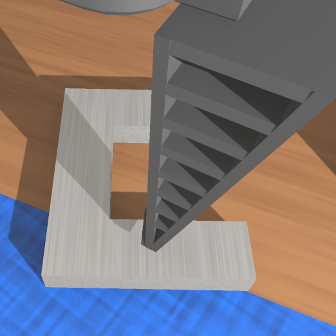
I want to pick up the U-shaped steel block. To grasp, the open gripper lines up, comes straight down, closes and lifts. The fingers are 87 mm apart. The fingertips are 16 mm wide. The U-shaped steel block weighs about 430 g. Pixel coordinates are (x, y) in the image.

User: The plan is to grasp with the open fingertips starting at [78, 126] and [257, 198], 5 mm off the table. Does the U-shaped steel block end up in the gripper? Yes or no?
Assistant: No
